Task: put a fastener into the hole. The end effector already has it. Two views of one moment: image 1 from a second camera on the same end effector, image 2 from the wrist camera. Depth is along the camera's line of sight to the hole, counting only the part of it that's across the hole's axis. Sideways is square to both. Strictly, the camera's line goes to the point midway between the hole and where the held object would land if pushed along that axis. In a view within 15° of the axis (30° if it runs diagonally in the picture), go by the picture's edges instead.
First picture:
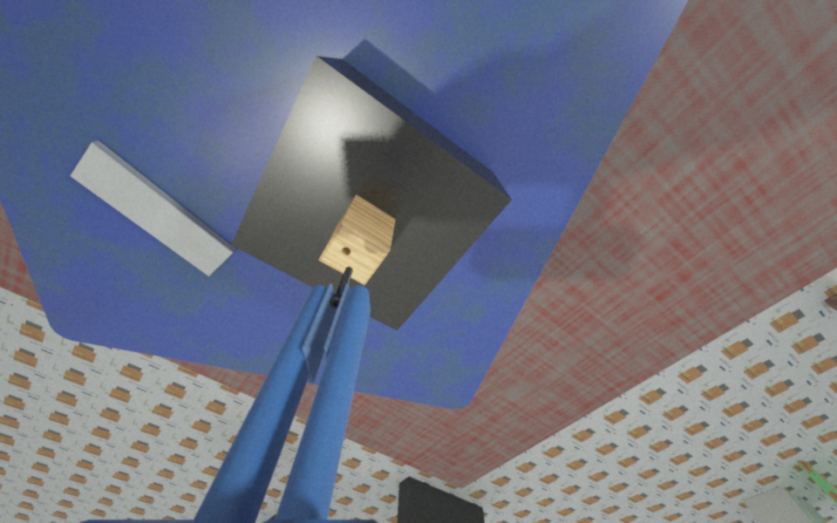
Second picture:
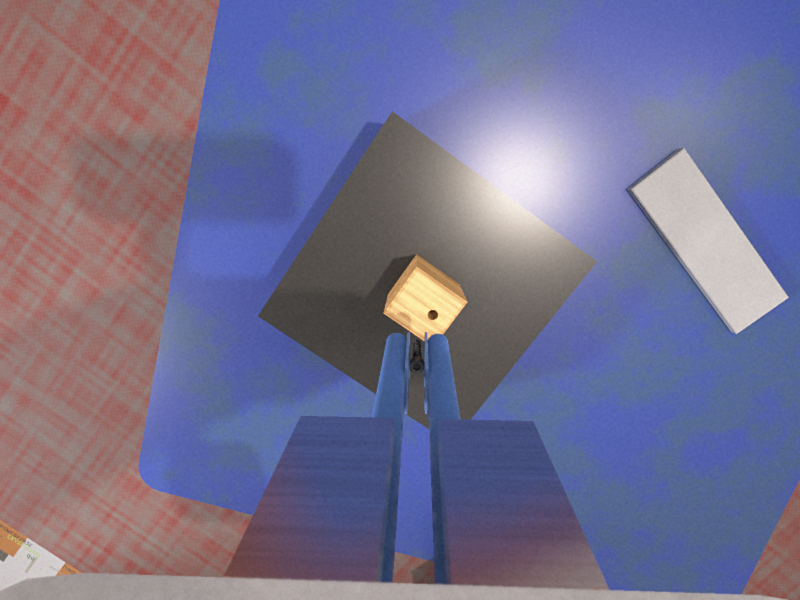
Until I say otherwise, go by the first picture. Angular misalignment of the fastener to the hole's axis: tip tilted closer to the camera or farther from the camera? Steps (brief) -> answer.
Tip at (349, 269)
20 mm back along its center line: (337, 301)
If it were straight, that would be at (337, 303)
The difference has a component of 1.4 px closer to the camera
At about 2.5 px/mm, that's 1.4 / 2.5 = 0.6 mm
Its tail end leans asin(0.6 / 20) = 2° that way, so its tip points farther from the camera
Final answer: farther
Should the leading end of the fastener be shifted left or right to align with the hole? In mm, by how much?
3.7 mm left
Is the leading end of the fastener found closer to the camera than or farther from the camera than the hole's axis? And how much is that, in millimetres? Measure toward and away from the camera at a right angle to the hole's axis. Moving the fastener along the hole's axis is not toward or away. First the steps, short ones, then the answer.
The first picture: tip at (349, 269), hole at (346, 251)
The second picture: tip at (417, 343), hole at (432, 315)
Let g be the gap along the axis, d the offset away from the first picture's camera, and s the offset to the right in the first picture
s ≈ 3.7 mm
In the first picture it looks 5.7 mm out along the axis: 0.52 g + 0.85 d - 0.02 s = 5.7
In the second picture it looks 8.9 mm out along the axis: 0.25 g - 0.82 d - 0.52 s = 8.9
Solving: g = 21.8 mm, d = -6.6 mm
Final answer: 6.6 mm closer
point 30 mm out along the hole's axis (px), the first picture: (329, 292)
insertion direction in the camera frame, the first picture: [0.01, -0.51, 0.86]
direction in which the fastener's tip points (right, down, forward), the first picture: [0.00, -0.48, 0.88]
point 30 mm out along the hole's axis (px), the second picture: (436, 338)
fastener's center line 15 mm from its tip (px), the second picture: (416, 359)
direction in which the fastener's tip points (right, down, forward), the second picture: [0.04, -0.25, 0.97]
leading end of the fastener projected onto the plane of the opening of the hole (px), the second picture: (416, 326)
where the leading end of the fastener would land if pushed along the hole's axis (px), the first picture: (359, 242)
